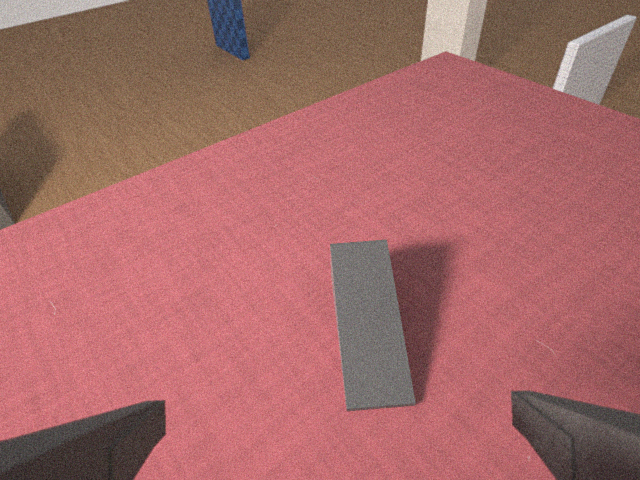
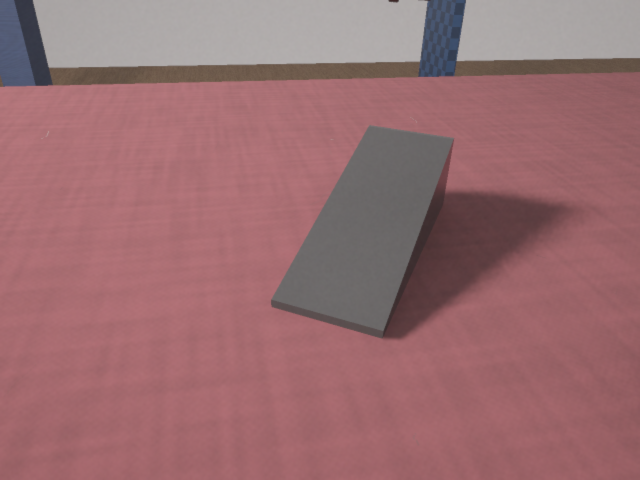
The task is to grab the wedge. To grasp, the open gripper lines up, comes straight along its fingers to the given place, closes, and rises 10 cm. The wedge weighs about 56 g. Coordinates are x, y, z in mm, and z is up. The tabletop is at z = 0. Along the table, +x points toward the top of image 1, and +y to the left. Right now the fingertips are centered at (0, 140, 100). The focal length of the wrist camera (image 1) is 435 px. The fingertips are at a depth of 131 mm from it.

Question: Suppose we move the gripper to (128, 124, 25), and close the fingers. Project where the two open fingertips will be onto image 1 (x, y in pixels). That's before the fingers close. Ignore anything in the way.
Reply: (277, 267) and (441, 261)

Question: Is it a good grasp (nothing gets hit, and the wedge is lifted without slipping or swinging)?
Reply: Yes

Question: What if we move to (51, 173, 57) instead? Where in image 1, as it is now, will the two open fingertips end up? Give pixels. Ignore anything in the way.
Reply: (151, 348) and (378, 341)
